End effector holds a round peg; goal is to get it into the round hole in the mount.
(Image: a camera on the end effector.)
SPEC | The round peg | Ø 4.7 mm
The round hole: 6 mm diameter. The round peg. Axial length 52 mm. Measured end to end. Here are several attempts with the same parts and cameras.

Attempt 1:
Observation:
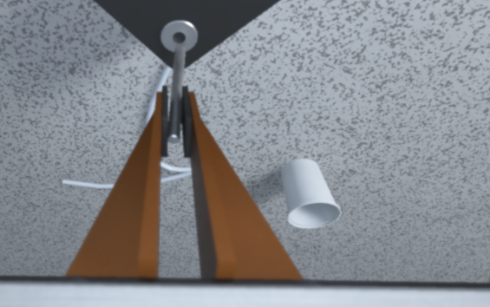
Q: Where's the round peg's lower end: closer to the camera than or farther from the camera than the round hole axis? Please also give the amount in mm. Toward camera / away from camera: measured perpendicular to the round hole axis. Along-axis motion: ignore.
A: farther, 4 mm
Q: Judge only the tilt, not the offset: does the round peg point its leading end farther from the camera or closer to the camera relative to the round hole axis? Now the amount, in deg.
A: closer, 3.8 deg
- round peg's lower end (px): (180,48)
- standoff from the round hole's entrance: 3 mm

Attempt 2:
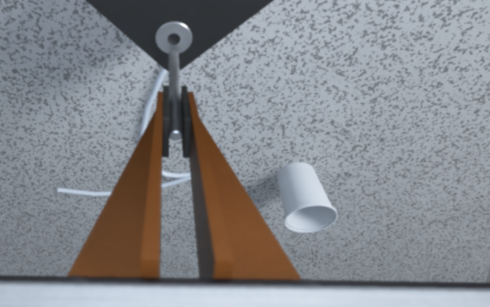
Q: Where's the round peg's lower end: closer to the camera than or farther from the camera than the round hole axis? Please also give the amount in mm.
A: farther, 6 mm
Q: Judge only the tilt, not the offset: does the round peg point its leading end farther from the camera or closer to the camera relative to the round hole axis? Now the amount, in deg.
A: 0.0 deg
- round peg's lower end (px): (173,54)
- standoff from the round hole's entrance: 2 mm

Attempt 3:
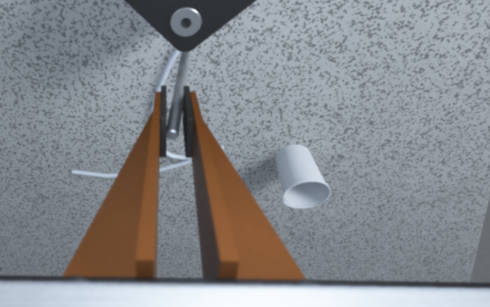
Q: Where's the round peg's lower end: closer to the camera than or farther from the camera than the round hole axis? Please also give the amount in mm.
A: closer, 1 mm
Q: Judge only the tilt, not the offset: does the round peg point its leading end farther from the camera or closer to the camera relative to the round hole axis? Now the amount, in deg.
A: farther, 1.3 deg
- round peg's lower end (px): (185,55)
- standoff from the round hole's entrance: 33 mm

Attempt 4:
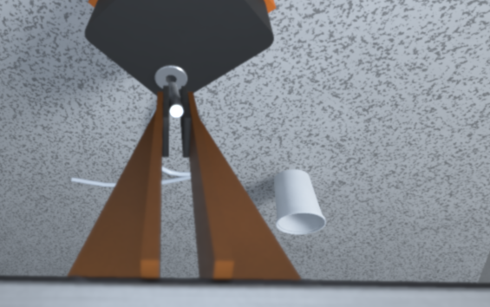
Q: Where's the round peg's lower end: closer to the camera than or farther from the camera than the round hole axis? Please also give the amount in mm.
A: closer, 4 mm
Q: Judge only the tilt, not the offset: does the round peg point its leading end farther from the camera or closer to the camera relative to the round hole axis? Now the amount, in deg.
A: farther, 33.4 deg
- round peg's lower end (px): (172,86)
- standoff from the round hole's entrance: 10 mm

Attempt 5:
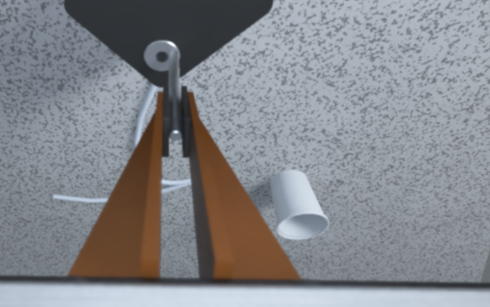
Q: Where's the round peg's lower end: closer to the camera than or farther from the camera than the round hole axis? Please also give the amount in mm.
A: closer, 1 mm
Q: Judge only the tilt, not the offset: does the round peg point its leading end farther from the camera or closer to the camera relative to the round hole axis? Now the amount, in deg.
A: 0.0 deg
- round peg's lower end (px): (173,54)
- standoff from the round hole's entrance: 0 mm

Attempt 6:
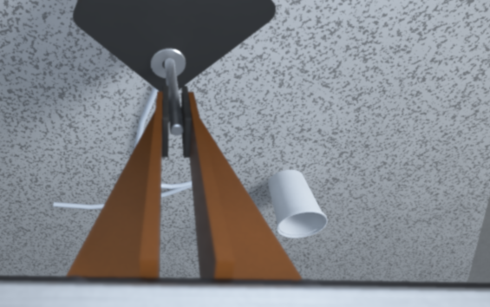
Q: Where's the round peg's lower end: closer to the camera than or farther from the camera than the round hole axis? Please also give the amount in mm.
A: closer, 2 mm
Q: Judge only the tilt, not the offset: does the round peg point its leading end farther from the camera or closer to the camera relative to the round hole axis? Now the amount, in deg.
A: farther, 6.9 deg
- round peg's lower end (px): (169,62)
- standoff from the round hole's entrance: 1 mm

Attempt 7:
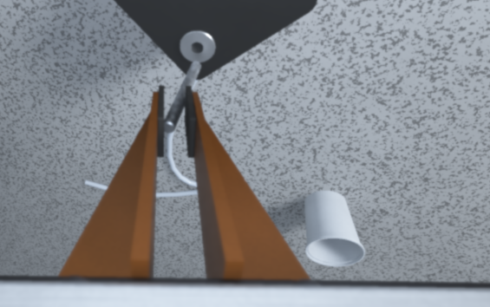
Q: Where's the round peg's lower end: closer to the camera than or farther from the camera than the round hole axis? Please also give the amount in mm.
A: farther, 7 mm
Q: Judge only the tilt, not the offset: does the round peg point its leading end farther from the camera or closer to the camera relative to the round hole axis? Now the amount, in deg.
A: farther, 7.0 deg
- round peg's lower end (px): (196,65)
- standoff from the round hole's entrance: 5 mm
